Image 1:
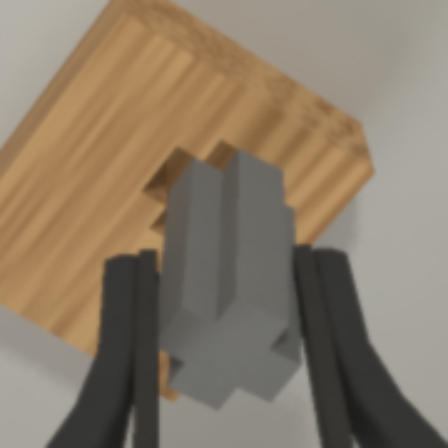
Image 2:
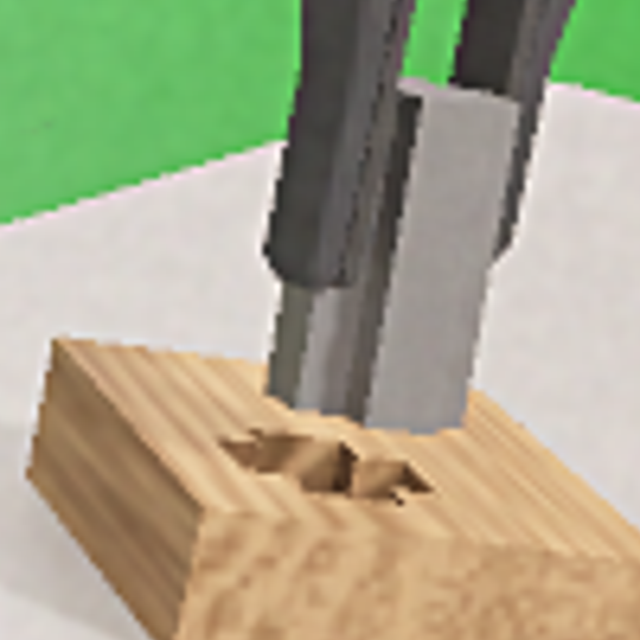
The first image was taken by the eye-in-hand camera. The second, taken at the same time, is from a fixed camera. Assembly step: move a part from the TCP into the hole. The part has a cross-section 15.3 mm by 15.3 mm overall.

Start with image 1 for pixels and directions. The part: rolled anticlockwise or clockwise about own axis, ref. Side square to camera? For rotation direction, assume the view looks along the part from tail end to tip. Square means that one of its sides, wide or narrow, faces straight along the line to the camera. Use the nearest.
Clockwise

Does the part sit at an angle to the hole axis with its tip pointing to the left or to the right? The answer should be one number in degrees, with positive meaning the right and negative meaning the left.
3

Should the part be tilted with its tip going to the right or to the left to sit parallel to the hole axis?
Left

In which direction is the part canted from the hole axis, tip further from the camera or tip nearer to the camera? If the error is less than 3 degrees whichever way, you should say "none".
Nearer

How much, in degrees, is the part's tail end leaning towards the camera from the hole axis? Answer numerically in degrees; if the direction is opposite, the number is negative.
-4

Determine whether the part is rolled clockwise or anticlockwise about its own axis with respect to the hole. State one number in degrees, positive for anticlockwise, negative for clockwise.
5

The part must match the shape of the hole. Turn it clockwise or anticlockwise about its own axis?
Clockwise

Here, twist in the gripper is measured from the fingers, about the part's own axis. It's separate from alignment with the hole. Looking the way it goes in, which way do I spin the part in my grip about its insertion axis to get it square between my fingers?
Counterclockwise

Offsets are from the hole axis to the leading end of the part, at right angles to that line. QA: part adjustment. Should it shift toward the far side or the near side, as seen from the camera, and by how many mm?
Far side, 4 mm

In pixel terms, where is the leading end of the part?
(231, 200)

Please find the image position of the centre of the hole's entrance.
(210, 200)

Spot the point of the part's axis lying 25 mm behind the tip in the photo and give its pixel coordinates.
(227, 335)

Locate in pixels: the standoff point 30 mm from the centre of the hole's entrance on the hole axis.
(215, 343)

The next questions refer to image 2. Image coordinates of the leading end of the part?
(362, 411)

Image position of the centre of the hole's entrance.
(324, 466)

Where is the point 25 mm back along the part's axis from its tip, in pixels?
(413, 124)

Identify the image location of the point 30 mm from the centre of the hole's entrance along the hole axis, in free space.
(396, 133)

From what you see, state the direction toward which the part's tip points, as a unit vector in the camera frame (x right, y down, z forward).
[-0.14, 0.98, 0.12]

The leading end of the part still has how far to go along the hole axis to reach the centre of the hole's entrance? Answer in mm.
7 mm

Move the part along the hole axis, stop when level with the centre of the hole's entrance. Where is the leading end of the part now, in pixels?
(346, 485)

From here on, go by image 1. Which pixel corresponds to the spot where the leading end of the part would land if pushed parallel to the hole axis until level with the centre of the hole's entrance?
(229, 173)
